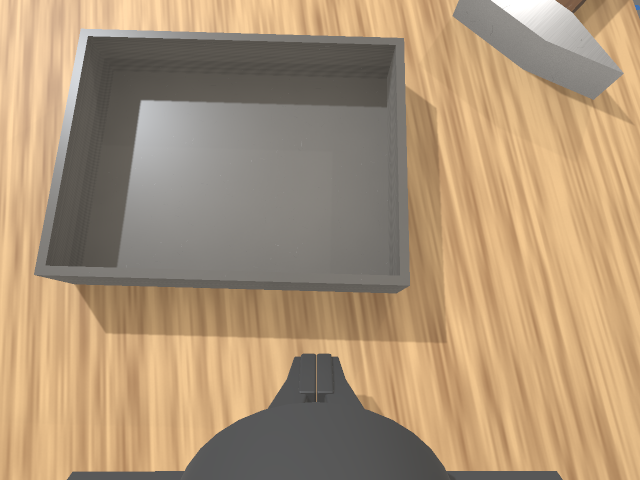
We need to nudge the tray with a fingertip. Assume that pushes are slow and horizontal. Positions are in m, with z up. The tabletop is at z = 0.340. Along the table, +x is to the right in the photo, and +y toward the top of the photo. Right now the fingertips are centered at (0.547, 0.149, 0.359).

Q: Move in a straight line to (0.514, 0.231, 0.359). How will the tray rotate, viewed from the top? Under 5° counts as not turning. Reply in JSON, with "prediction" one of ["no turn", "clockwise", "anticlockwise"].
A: {"prediction": "no turn"}

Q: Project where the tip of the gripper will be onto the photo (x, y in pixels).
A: (246, 184)

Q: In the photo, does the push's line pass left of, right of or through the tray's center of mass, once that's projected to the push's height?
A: Through it

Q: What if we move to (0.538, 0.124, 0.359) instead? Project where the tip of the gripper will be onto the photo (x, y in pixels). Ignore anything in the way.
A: (294, 438)

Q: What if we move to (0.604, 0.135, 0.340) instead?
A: (444, 401)

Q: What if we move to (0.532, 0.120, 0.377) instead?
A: (273, 460)
